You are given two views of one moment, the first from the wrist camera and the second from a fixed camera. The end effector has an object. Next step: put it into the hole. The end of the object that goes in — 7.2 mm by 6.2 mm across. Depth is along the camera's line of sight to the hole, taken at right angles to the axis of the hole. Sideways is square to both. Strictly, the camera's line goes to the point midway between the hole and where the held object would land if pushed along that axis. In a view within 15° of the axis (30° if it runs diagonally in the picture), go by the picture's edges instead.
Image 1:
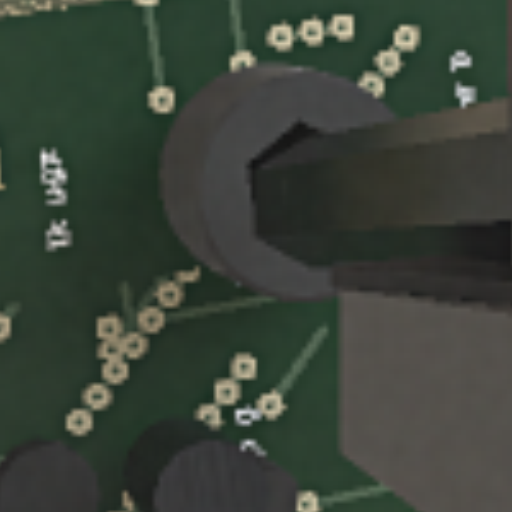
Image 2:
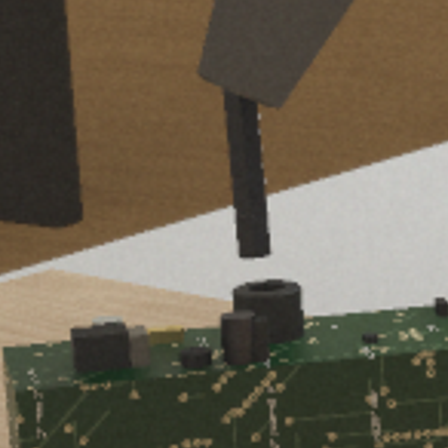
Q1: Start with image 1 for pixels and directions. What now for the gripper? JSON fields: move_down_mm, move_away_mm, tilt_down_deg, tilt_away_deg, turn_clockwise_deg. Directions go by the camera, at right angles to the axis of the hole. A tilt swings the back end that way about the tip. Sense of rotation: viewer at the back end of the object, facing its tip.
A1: {"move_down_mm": -0.8, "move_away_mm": 1.5, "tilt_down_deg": 6, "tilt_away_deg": 4, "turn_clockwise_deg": -9}
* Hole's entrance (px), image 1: [308, 187]
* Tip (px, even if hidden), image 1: [306, 203]
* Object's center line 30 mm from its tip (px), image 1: [454, 187]
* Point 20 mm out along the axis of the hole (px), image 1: [407, 223]
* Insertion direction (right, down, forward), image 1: [-0.32, -0.02, 0.95]
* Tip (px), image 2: [255, 256]
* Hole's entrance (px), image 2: [266, 287]
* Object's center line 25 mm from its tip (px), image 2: [243, 127]
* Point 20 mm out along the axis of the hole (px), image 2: [259, 185]
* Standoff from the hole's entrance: 6.2 mm
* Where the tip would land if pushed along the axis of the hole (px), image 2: [257, 288]
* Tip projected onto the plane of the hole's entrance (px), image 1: [279, 192]
